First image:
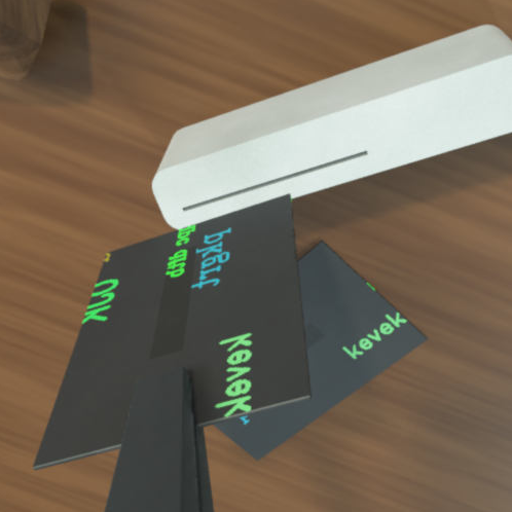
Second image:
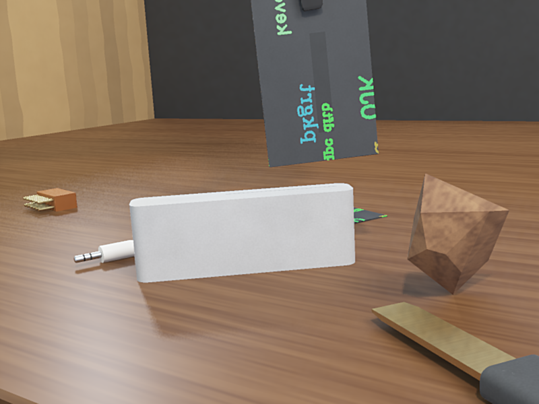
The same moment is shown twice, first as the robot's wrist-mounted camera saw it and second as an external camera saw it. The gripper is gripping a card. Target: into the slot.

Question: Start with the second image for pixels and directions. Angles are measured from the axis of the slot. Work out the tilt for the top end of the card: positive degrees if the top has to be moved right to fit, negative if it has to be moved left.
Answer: +3°
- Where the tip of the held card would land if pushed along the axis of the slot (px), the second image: (325, 186)
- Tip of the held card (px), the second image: (324, 160)
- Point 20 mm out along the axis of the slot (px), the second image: (279, 149)
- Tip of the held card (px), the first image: (196, 224)
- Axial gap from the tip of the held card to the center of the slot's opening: 12.8 mm
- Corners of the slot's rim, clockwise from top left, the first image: (185, 206), (362, 151), (364, 155), (187, 210)
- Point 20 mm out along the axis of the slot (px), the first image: (269, 211)

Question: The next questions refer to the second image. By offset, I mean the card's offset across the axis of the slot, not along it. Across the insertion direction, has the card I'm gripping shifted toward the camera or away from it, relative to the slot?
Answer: It has shifted away from the camera.

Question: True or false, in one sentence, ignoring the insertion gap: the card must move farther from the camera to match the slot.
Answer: False, it must not move farther from the camera.
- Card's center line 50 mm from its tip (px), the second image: (314, 56)
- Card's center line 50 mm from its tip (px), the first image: (181, 325)
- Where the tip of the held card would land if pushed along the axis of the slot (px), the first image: (201, 206)

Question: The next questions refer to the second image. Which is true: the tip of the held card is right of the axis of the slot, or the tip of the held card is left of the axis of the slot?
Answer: Right
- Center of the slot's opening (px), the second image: (281, 190)
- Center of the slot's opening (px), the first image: (272, 182)

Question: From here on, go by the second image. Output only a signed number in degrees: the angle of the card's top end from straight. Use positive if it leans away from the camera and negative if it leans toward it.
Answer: 2

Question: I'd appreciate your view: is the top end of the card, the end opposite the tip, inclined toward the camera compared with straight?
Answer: No
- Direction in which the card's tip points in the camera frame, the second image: [0.11, 0.98, 0.18]
